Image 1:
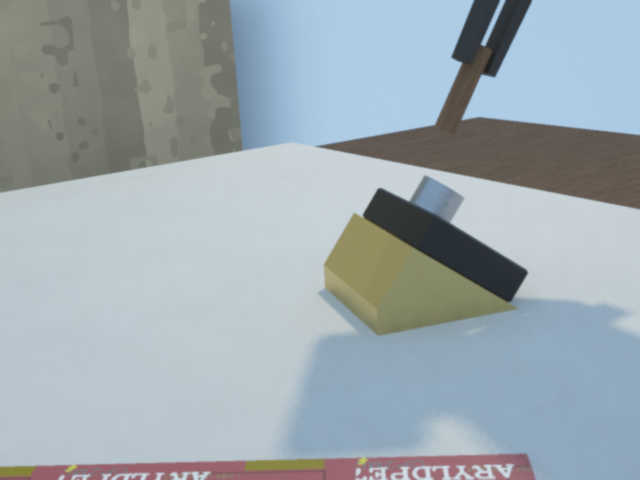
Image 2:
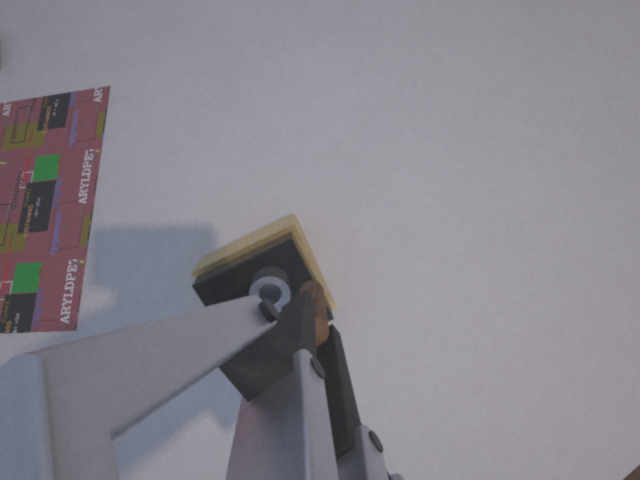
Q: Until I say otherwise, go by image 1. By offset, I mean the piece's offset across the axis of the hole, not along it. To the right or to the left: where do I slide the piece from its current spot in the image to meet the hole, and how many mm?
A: To the right, 12.8 mm
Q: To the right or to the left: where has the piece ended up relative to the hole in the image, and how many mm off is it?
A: To the left, 12.8 mm
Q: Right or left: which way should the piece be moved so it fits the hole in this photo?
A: right
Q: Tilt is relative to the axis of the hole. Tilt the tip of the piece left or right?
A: Left
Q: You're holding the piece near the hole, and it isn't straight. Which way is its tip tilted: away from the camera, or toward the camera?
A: away
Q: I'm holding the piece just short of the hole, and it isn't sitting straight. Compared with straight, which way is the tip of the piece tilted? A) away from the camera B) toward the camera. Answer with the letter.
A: A
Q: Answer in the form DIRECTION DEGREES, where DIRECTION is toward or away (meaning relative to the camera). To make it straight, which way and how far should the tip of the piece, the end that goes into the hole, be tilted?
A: toward 3
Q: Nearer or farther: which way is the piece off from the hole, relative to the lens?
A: Farther
